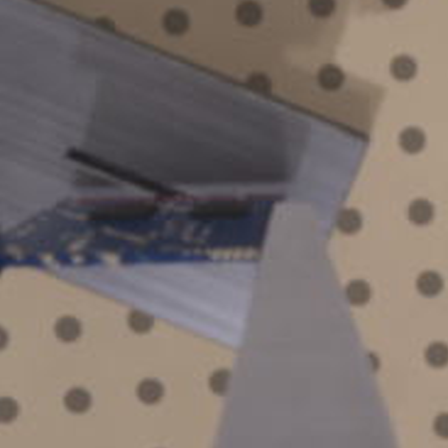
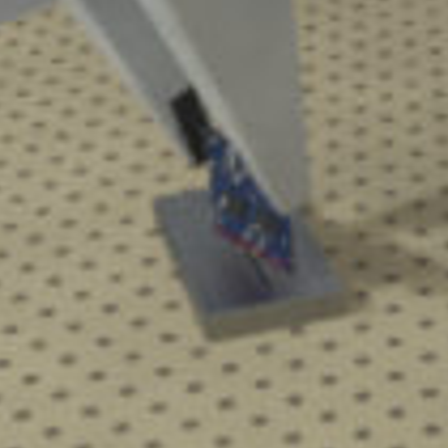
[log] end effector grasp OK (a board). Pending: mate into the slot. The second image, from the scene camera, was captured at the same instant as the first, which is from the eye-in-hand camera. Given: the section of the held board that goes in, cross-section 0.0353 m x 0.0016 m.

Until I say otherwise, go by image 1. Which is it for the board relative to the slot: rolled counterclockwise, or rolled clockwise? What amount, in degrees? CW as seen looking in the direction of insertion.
counterclockwise, 24 degrees
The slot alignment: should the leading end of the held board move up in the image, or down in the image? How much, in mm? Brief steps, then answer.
Leading end at (175,200), slot at (171,195)
Gap along the axis ≈ 2.7 mm
Pushed straight in, it lands at (178,197)
Its miss has a component of 1.5 px down in the image
Scale that way ≈ 6.18 px/mm
Offset = 1.5 / 6.18 = 0.2 mm
Answer: up, 0.2 mm
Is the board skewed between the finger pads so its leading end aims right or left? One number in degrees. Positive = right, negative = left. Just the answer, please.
1
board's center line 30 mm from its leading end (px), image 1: (121,250)
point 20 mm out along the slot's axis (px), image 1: (138,224)
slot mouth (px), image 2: (253,259)
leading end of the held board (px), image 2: (254,252)
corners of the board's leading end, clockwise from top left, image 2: (214,232), (219,230), (295,273), (290,275)
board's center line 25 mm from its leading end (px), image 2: (246,174)
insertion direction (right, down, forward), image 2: [0.03, 0.88, 0.48]
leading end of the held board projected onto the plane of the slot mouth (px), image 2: (254,260)
